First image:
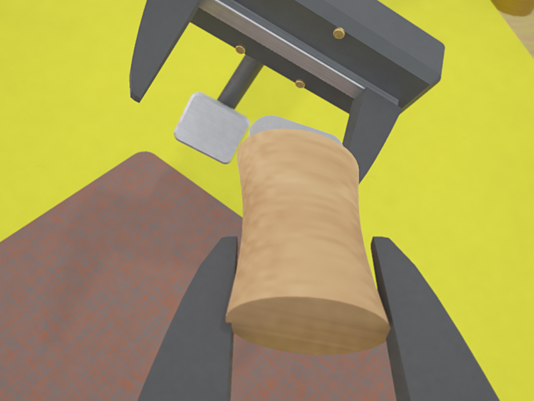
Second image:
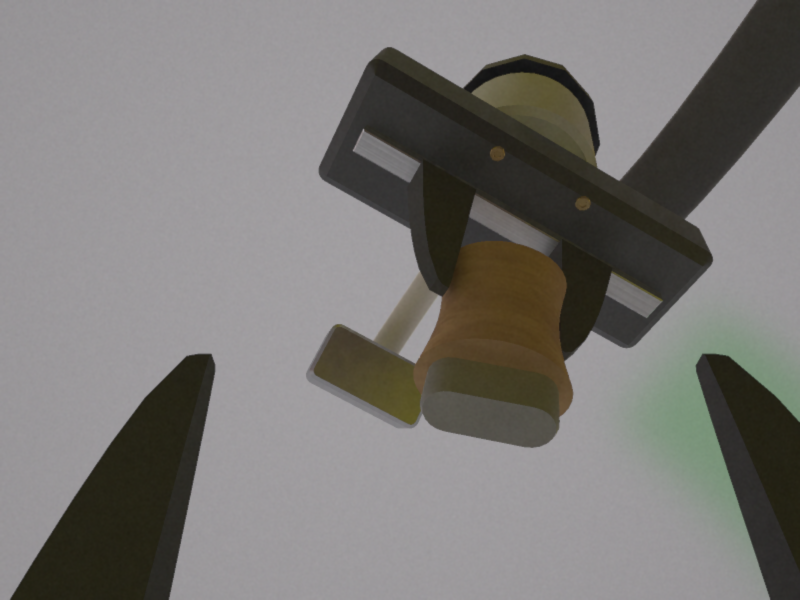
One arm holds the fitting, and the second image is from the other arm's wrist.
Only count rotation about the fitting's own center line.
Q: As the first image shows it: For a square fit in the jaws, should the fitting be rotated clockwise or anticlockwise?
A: anticlockwise

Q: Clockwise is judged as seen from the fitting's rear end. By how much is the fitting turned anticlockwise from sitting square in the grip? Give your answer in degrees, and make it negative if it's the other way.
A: -22

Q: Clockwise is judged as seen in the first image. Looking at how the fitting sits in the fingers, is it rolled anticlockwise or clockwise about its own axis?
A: clockwise

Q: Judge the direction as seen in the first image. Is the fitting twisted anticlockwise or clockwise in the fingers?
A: clockwise
